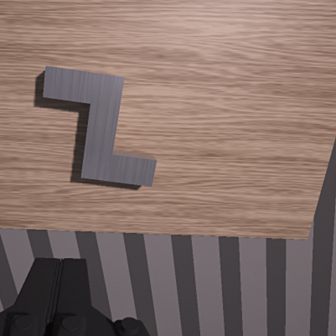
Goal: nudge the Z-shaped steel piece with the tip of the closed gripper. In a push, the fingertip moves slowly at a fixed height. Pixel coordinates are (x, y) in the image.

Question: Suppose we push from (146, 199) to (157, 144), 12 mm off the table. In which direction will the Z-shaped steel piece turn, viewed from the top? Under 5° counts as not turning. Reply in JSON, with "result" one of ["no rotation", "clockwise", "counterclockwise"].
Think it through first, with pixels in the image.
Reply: In the image, it goes mostly up.
The center of mass is at (101, 127).
The push's line passes right of the center of mass.
Pushing up, right of the center of mass, turns it counterclockwise.
Answer: {"result": "counterclockwise"}
